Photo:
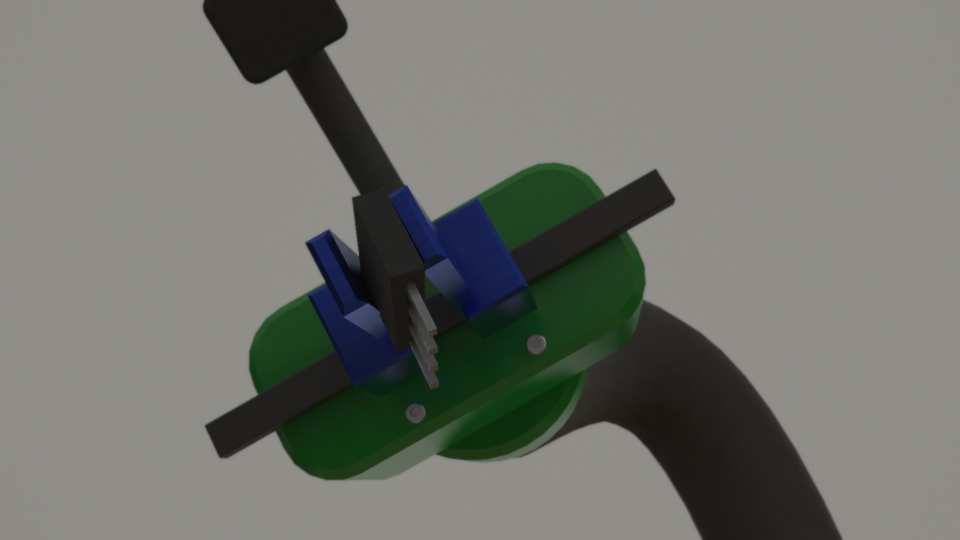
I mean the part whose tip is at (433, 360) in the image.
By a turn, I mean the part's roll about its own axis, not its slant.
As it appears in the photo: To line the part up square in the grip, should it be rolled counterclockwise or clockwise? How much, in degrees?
20° counterclockwise
